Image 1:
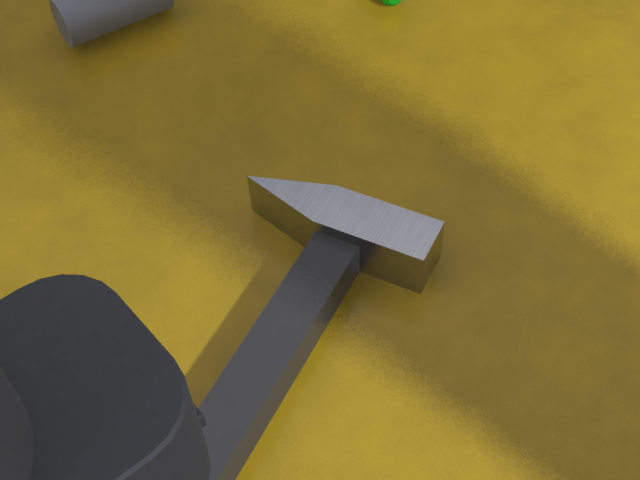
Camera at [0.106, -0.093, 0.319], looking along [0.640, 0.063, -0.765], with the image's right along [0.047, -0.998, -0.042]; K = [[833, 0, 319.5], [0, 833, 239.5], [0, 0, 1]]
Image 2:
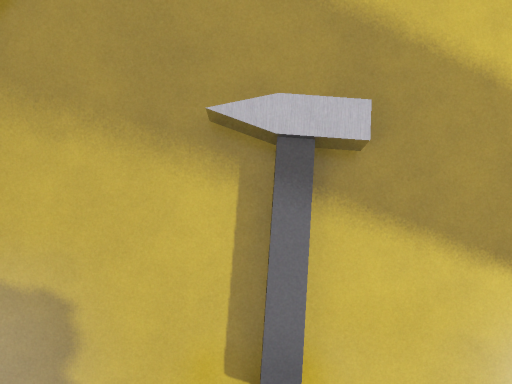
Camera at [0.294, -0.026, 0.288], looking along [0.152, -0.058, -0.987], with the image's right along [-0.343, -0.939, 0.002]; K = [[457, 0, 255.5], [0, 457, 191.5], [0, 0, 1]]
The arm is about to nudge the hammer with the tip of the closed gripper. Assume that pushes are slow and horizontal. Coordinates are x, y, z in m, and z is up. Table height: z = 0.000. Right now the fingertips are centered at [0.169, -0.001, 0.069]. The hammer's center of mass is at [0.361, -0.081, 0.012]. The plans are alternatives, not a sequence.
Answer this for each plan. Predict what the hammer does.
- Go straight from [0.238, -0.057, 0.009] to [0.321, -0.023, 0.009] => It slides, and turns clockwise by about 40° (seen from above).
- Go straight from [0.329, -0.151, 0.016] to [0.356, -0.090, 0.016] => It slides along with almost no turn.
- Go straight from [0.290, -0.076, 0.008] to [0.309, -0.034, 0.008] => It slides, and turns clockwise by about 30° (seen from above).
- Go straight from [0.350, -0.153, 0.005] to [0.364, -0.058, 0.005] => It slides along with almost no turn.
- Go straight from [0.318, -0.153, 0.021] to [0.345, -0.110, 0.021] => It slides along with almost no turn.
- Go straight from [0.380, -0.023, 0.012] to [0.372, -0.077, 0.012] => It slides, and turns clockwise by about 20° (seen from above).
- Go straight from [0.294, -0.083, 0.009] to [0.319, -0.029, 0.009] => It slides, and turns clockwise by about 35° (seen from above).
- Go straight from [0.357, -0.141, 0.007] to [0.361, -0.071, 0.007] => It slides along with almost no turn.
